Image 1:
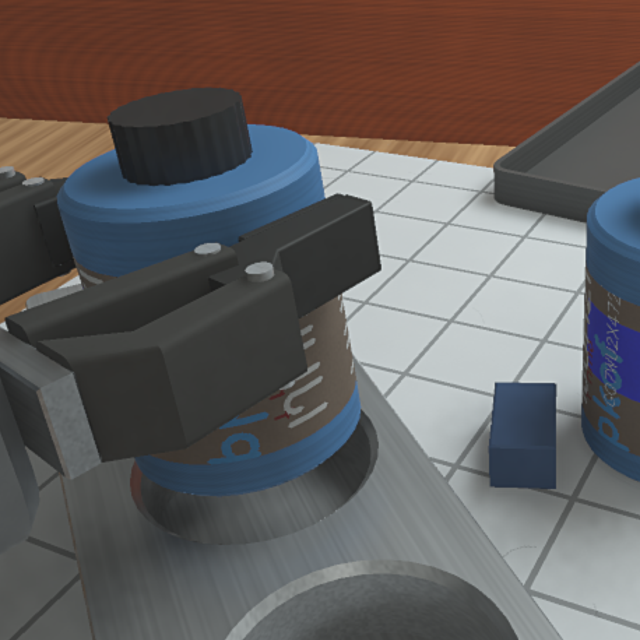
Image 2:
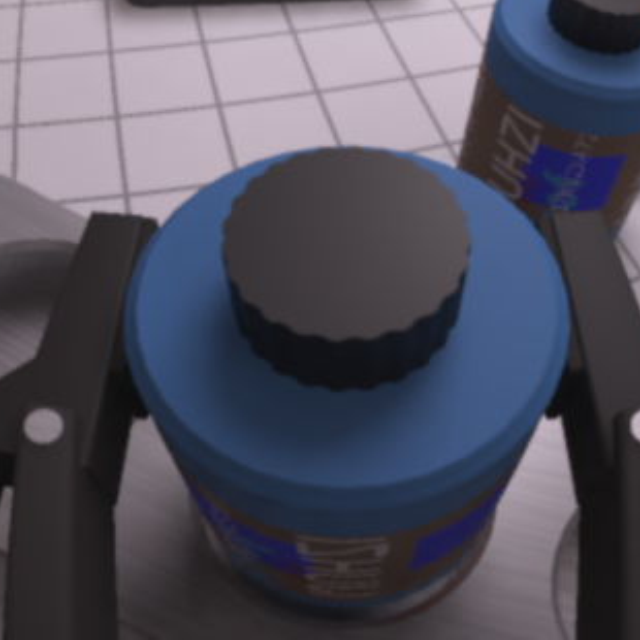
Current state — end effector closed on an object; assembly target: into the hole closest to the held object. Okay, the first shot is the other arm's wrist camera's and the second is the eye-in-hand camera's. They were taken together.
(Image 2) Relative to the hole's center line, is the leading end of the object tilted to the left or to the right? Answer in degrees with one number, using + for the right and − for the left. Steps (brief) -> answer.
Leading end at x=347, y=477
50 mm back along its center line: x=346, y=360
If it were straight, that would be at x=375, y=360
The difference has a component of 27.9 px to the left
At about 7.47 px/mm, that's 27.9 / 7.47 = 3.7 mm
Its top leans asin(3.7 / 50) = 4° that way, so its leading end points to the right
So: +4
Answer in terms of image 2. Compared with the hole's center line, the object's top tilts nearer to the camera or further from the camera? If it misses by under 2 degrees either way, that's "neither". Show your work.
Leading end at x=347, y=477
50 mm back along its center line: x=346, y=360
If it were straight, that would be at x=375, y=360
The difference has a component of 5.2 px nearer to the camera
At about 6.24 px/mm, that's 5.2 / 6.24 = 0.8 mm
Its top leans asin(0.8 / 50) = 1° that way, so its leading end points further from the camera
So: neither
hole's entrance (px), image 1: x=256, y=455
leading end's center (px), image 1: x=250, y=429
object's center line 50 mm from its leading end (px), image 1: x=205, y=238
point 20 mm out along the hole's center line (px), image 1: x=244, y=388
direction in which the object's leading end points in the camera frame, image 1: [0.10, 0.89, 0.45]
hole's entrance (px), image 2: x=344, y=489
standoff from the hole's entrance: 8.2 mm
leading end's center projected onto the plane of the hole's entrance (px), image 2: x=344, y=490
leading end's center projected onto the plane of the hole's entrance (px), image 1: x=255, y=456
